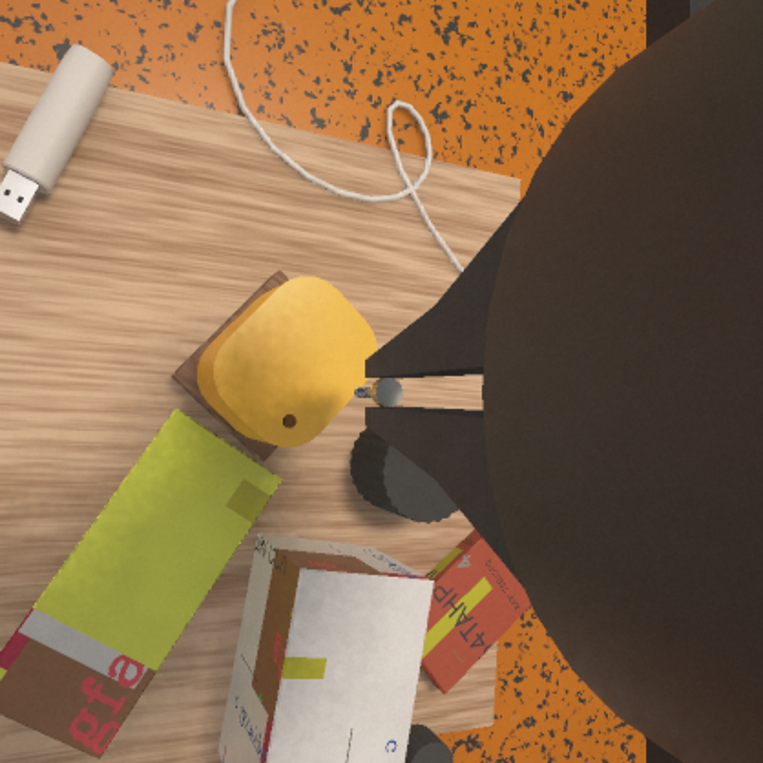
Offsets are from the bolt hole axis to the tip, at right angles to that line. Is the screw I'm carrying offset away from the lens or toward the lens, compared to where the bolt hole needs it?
It's offset away from the lens.

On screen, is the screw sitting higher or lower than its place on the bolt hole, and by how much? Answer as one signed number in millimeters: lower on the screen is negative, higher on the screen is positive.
+8.9 mm

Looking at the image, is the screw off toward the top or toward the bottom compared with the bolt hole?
It's off toward the top of the image.

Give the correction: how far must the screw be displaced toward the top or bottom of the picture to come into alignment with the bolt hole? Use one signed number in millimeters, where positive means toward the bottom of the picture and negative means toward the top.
+8.9 mm
